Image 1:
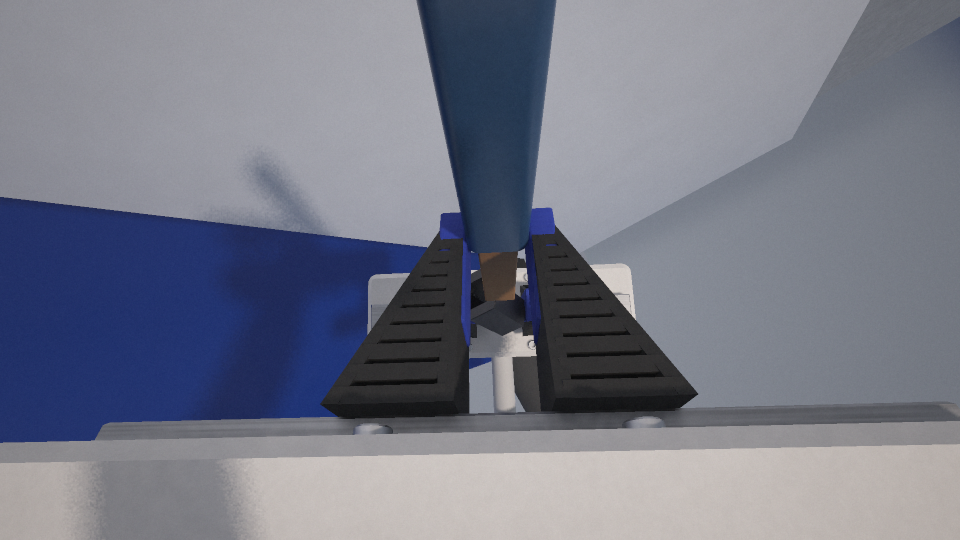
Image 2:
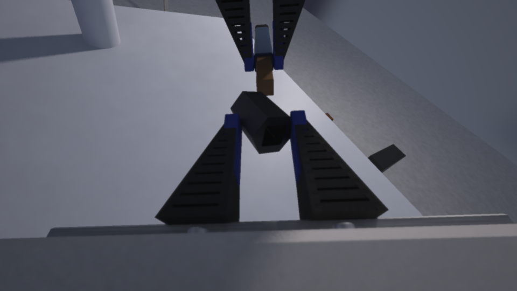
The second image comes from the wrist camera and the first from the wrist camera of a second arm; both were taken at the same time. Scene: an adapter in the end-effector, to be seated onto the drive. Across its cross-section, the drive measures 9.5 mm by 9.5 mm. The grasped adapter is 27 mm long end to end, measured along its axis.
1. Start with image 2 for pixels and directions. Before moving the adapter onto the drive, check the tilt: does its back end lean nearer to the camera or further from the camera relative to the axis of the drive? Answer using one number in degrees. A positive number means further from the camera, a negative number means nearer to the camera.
-2.8

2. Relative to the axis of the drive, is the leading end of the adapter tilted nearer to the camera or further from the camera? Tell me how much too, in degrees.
2.8° further

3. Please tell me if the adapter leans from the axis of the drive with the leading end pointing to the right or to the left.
left

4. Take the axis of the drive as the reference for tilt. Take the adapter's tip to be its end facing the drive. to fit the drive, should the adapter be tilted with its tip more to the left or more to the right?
right

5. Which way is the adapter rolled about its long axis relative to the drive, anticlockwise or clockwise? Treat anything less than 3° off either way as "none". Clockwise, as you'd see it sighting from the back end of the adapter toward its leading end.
clockwise

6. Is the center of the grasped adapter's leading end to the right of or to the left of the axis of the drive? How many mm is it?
8.5 mm left

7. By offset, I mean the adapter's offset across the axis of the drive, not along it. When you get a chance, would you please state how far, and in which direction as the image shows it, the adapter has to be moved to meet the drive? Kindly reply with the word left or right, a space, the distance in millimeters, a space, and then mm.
right 8.5 mm

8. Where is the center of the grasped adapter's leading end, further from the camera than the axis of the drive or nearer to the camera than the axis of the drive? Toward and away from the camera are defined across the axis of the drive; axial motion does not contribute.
further
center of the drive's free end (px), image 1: (499, 286)
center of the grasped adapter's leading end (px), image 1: (475, 293)
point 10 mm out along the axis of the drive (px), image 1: (499, 296)
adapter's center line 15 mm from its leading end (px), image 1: (494, 304)
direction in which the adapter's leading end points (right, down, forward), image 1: [-0.48, -0.35, -0.80]
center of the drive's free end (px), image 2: (265, 87)
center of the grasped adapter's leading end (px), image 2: (248, 107)
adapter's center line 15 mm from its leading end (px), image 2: (261, 122)
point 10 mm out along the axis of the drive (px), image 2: (265, 96)
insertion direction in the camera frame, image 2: [0.00, -0.66, 0.75]
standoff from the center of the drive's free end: 14.8 mm
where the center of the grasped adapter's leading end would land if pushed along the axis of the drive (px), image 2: (249, 94)
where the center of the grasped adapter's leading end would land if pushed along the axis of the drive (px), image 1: (472, 278)
